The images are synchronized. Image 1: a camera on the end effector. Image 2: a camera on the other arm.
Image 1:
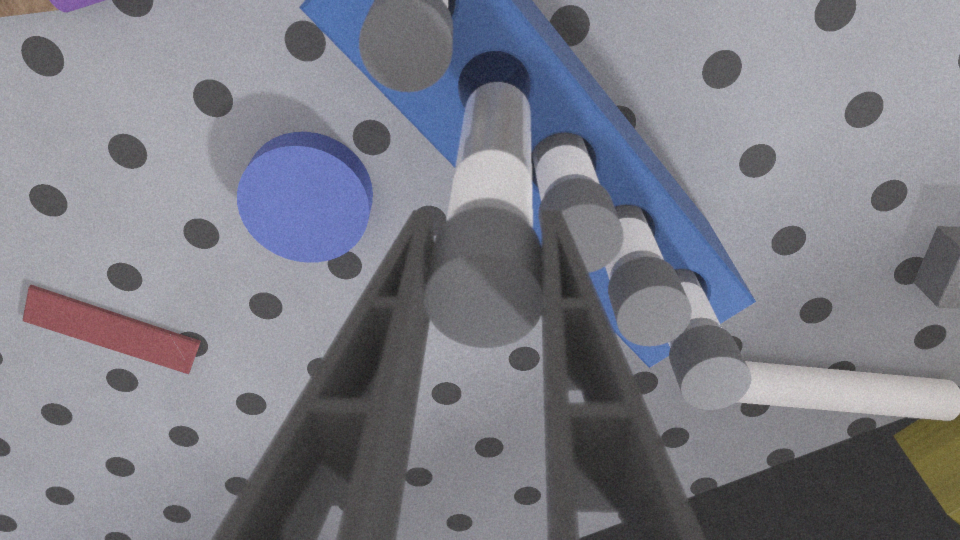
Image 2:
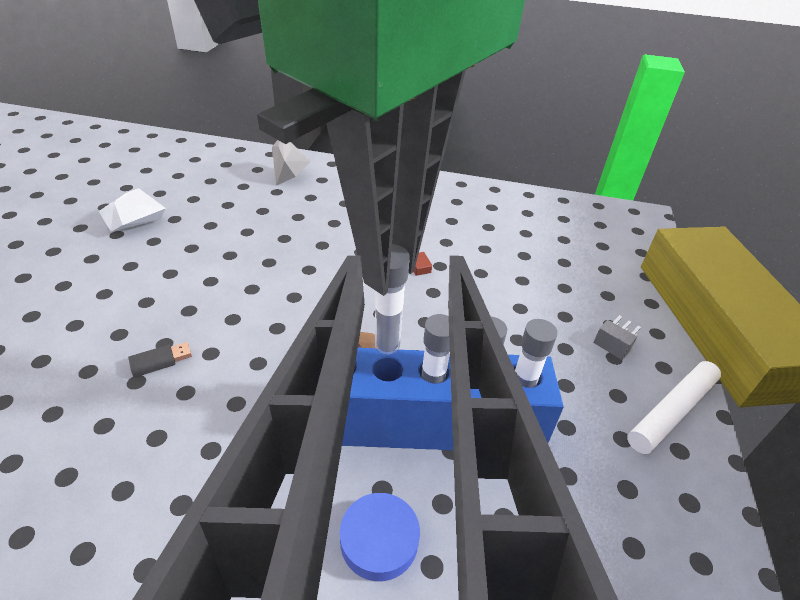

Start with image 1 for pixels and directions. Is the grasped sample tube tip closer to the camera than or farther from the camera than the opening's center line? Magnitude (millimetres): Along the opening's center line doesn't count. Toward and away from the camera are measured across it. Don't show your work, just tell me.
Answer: 1.3 mm closer

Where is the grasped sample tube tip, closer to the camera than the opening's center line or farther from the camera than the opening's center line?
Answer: closer

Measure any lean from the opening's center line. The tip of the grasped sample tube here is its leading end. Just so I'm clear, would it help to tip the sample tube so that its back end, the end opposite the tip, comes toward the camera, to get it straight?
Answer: Yes

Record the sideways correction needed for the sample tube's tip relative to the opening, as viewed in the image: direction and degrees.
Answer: Left, 4°

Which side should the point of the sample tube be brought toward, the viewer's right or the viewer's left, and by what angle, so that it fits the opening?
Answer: The viewer's left, 4°

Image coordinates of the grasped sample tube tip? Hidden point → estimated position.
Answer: (497, 111)

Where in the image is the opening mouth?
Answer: (494, 88)

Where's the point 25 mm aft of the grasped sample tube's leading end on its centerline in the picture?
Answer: (494, 161)

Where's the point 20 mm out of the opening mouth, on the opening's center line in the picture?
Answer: (497, 116)

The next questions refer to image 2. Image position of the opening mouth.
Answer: (387, 368)

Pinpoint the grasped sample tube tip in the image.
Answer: (387, 345)

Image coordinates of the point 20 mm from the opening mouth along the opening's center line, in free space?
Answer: (389, 346)

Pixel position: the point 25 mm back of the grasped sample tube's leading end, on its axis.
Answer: (388, 317)

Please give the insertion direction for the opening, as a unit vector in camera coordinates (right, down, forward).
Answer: [-0.05, 0.73, 0.68]

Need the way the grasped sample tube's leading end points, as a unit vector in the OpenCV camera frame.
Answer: [-0.04, 0.67, 0.74]

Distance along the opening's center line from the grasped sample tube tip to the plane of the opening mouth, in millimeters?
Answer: 20.2 mm

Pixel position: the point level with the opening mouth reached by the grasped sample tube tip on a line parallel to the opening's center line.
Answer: (386, 367)

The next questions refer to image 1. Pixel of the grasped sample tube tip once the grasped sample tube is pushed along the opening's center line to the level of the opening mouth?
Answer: (494, 83)
